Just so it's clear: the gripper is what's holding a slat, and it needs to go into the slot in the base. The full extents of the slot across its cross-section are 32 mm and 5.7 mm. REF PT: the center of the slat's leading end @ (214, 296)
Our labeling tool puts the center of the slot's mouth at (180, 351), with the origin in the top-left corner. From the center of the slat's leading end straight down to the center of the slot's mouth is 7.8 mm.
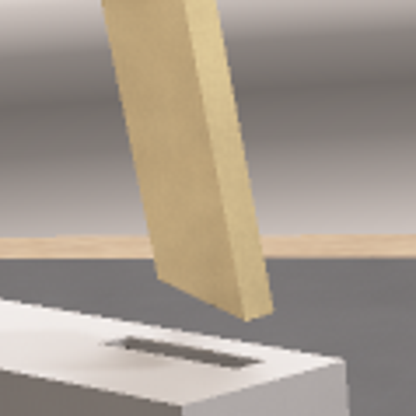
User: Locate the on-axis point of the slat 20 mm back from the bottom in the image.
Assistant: (189, 166)
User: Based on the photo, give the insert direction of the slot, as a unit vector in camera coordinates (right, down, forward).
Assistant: [0.06, 0.93, 0.37]
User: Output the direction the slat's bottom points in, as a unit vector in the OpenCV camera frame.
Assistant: [0.15, 0.87, 0.47]
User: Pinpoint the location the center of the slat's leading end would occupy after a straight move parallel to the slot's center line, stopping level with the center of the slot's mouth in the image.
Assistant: (219, 346)
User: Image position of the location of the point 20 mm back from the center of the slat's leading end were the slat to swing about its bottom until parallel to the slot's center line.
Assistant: (203, 161)
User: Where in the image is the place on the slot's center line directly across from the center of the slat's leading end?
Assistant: (175, 300)
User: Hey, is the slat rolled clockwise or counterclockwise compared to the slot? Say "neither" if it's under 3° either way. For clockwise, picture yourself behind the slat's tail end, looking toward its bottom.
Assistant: clockwise
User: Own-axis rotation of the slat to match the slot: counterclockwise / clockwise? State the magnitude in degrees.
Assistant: 16° counterclockwise
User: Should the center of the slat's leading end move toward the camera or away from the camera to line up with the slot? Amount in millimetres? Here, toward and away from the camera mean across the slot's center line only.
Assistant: Unclear from this view: somewhere between 4.0 mm toward and 7.0 mm away. I'd look again from closer, or from another side.
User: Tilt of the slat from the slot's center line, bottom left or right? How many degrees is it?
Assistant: 6° right
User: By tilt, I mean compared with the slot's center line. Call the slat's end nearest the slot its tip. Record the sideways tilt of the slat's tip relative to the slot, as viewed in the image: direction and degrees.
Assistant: Right, 6°
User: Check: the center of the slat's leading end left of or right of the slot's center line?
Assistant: right
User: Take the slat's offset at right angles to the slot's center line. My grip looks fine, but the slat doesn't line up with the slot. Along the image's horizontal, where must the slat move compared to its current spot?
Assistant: To the left of it.
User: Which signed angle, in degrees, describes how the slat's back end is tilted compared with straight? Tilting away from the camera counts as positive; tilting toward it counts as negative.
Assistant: -6°
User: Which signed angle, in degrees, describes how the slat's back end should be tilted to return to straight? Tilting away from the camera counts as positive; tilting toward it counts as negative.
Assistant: +6°
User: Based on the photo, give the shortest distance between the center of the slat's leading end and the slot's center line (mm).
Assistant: 6.0
